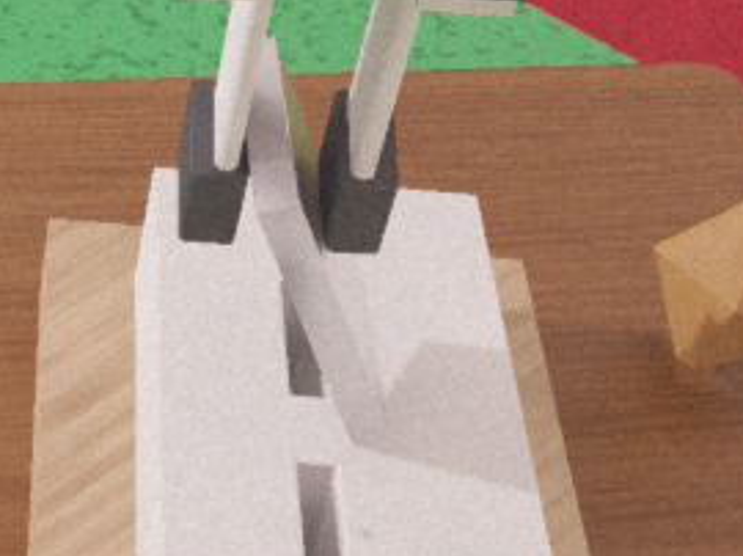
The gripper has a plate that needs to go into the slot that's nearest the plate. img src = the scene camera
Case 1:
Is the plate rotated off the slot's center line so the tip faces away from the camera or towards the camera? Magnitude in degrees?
22 degrees away
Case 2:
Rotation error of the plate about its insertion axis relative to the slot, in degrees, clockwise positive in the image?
-3
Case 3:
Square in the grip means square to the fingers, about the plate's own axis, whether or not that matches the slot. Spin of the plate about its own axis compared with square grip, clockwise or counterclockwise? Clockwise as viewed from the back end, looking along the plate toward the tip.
Counterclockwise
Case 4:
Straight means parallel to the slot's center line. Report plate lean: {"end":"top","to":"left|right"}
{"end":"top","to":"left"}
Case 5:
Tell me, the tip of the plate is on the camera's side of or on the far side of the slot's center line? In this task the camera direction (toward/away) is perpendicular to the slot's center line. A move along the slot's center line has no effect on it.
Camera's side
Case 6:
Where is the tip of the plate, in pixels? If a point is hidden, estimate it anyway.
[359, 362]
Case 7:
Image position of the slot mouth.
[304, 335]
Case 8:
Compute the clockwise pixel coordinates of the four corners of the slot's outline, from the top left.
[280, 277], [317, 281], [329, 397], [290, 393]
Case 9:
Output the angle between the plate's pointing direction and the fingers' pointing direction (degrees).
24
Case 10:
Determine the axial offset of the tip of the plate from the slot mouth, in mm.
5.8
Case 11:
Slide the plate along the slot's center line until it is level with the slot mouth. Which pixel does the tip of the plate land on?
[352, 386]
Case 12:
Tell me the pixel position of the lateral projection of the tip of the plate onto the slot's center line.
[310, 311]
